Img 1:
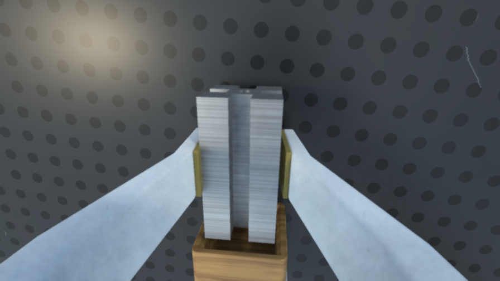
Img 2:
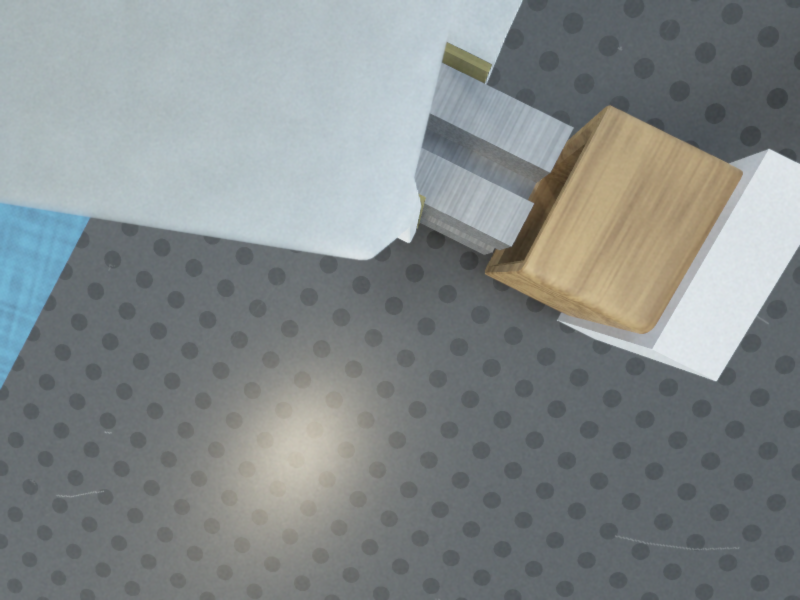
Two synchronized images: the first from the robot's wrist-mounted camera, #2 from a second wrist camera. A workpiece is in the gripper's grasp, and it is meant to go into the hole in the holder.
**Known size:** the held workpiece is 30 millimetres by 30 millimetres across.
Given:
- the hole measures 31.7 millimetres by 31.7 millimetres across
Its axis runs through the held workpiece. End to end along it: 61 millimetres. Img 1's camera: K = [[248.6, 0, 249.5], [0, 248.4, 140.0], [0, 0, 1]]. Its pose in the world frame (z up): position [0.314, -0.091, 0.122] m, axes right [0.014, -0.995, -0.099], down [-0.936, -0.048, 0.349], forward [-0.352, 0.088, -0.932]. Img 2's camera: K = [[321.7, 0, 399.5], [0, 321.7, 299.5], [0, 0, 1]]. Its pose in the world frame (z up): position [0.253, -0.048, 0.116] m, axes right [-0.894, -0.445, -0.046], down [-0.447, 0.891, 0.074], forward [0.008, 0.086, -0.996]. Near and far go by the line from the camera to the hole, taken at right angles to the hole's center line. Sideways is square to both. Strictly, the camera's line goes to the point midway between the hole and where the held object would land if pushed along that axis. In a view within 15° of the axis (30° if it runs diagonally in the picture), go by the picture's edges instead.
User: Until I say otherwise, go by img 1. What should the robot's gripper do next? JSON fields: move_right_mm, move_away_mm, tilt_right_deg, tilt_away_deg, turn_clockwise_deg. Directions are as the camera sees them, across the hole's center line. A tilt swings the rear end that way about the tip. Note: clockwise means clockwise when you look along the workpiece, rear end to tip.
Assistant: {"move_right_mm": 0.2, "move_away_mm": 0.2, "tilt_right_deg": 0, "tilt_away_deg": 0, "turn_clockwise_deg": 0}
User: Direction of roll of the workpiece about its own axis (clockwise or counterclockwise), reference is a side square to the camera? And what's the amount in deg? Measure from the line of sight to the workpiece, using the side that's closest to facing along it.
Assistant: clockwise, 7°
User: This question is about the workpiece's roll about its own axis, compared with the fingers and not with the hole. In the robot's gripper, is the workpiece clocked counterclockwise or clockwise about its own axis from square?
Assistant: clockwise
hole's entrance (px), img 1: (244, 223)
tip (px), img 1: (243, 218)
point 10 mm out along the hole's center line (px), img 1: (244, 206)
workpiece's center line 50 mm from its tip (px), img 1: (244, 118)
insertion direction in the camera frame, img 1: [-0.01, 0.94, 0.35]
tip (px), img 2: (520, 202)
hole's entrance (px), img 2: (532, 207)
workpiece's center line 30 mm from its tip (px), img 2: (424, 155)
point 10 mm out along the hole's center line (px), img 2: (500, 191)
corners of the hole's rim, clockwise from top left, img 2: (537, 173), (591, 128), (524, 255), (491, 261)
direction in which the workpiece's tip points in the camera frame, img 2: [0.89, 0.45, -0.01]
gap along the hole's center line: 3.5 mm
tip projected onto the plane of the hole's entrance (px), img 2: (532, 208)
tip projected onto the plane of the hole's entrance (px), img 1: (243, 224)
